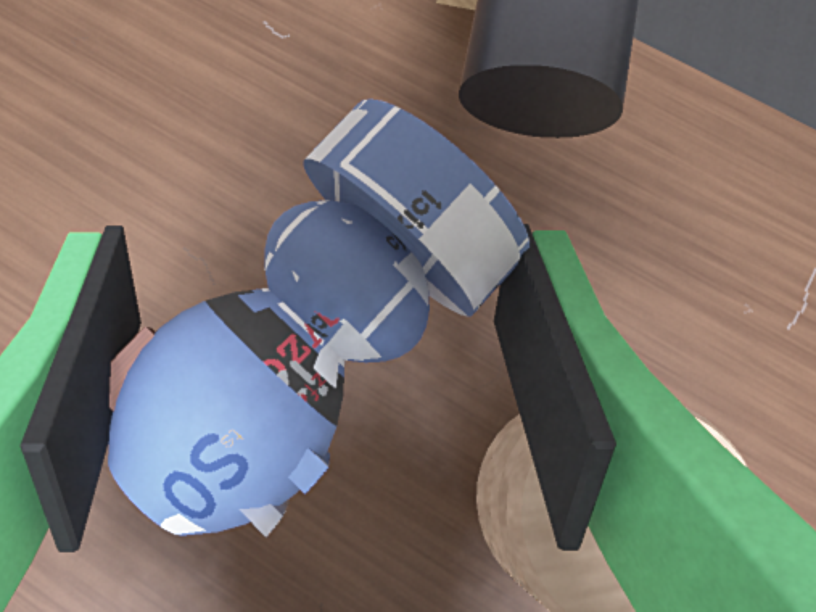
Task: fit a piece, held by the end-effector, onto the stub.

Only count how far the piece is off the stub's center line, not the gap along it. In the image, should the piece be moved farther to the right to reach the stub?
Yes
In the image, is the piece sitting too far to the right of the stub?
No
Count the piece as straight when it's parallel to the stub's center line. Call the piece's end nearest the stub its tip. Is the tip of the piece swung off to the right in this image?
Yes.
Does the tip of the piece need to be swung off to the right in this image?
No.
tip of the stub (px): [537, 104]
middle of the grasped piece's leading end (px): [440, 179]
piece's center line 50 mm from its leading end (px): [179, 461]
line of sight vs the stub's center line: 64 degrees
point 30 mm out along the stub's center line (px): [501, 316]
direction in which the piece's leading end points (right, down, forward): [0.68, -0.72, 0.12]
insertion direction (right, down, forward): [0.23, -0.94, 0.24]
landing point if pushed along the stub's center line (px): [458, 88]
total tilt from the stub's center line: 30 degrees
